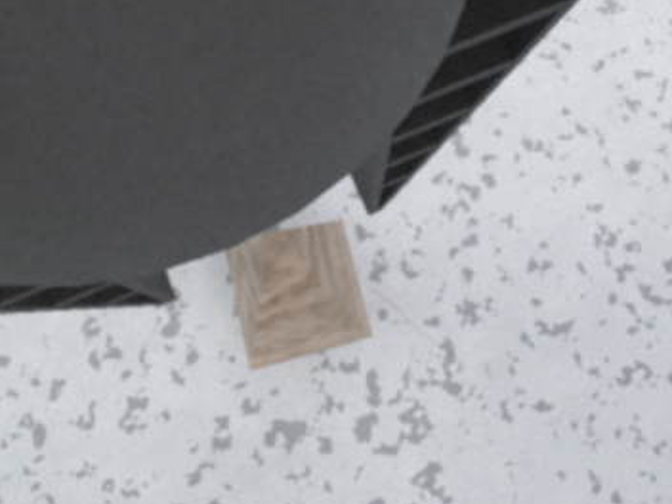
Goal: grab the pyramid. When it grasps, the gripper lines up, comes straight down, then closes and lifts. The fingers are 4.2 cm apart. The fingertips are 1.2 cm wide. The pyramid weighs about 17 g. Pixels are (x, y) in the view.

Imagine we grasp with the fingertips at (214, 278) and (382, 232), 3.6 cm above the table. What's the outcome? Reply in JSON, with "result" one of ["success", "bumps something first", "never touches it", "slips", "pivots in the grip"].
{"result": "success"}
